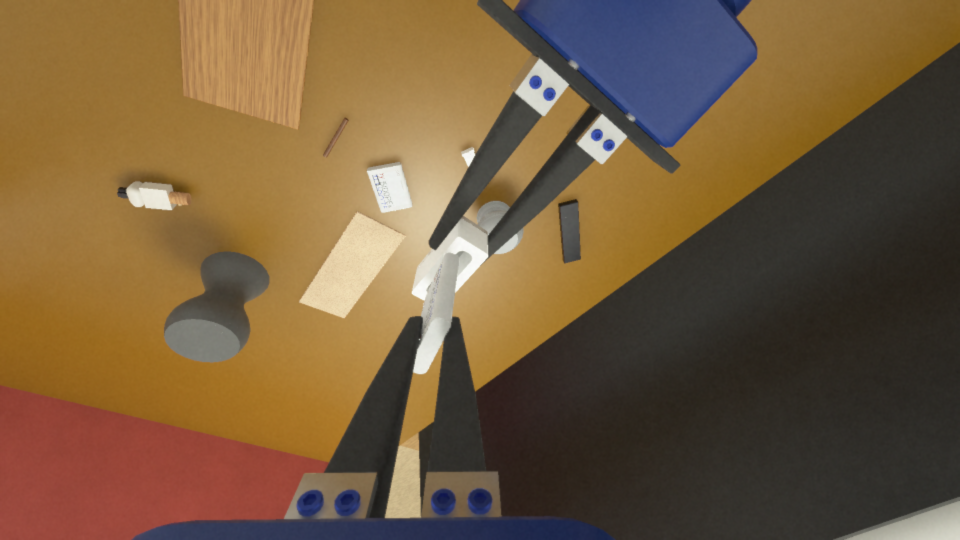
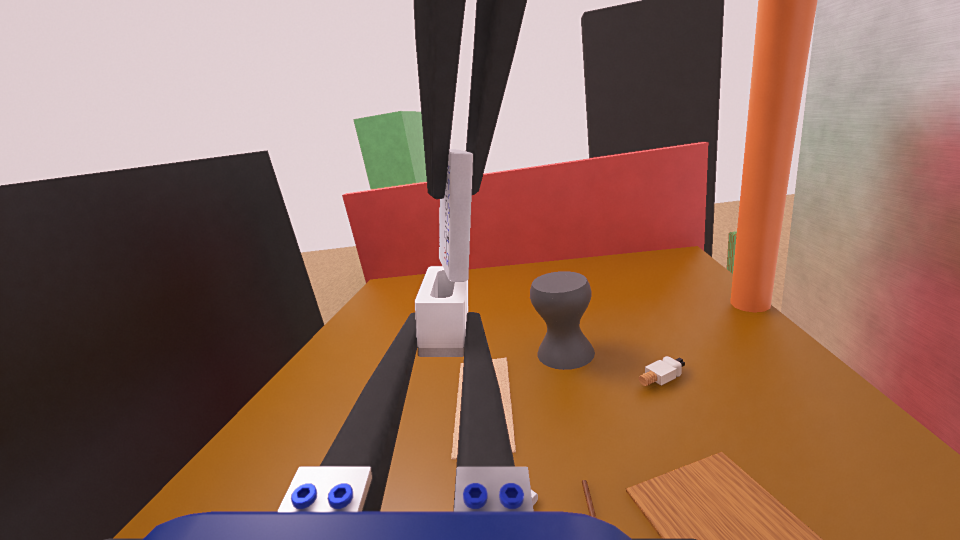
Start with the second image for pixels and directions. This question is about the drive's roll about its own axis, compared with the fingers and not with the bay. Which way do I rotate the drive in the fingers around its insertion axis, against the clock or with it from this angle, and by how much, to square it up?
Against the clock, 22°
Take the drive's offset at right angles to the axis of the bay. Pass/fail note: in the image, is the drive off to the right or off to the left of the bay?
Off to the right
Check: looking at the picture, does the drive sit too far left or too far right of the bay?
Too far right
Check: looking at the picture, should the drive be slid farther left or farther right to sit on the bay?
Farther left
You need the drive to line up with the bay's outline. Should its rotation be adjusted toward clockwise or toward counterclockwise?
It should be adjusted toward clockwise.
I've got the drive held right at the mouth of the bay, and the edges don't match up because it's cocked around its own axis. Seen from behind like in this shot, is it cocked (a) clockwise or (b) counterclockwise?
b
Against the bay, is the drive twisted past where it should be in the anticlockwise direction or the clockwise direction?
anticlockwise
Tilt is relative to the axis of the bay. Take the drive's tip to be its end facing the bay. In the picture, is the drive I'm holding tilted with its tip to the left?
Yes
